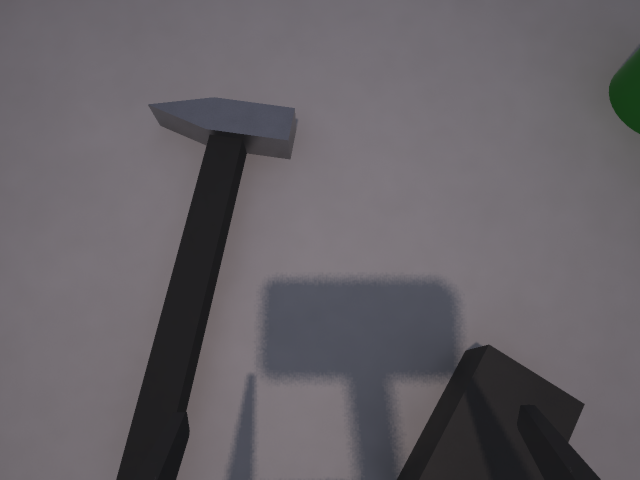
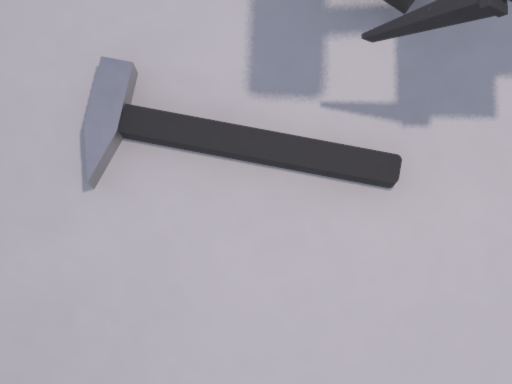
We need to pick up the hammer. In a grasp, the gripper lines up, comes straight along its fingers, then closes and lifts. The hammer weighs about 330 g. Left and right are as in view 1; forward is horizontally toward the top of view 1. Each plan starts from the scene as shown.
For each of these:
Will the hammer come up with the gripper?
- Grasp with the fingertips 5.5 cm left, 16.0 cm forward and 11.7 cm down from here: Yes
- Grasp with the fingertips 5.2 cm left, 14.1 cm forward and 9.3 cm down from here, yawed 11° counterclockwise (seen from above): No
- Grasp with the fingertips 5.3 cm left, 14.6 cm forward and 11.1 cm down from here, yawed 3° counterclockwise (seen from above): Yes
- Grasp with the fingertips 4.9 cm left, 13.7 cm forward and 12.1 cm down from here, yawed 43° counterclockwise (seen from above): No
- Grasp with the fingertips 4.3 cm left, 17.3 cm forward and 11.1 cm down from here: No
